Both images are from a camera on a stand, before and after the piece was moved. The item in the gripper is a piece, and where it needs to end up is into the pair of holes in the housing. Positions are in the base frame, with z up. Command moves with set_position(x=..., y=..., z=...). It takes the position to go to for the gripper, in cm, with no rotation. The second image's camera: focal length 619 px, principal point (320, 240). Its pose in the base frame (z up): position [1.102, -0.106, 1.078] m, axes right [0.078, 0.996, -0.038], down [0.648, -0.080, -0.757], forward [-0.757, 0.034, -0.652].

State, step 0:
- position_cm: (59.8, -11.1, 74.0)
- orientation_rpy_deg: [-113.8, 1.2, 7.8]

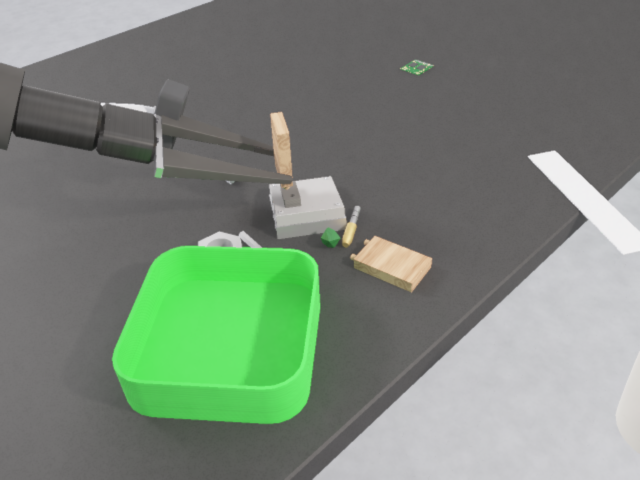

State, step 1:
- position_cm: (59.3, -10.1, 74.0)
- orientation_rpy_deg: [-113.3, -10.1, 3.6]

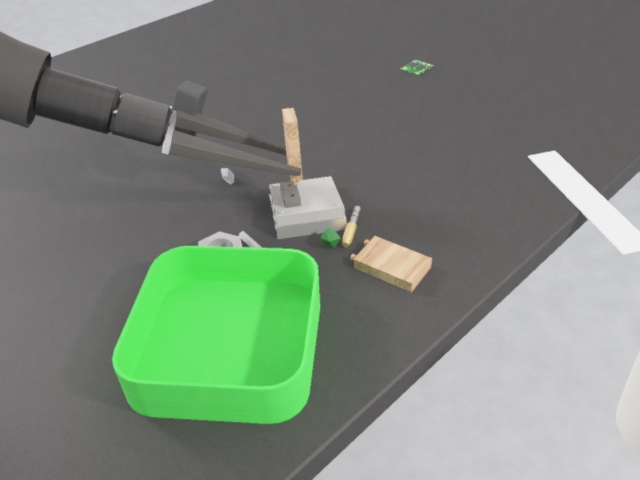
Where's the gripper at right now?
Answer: (59.3, -10.1, 74.0)
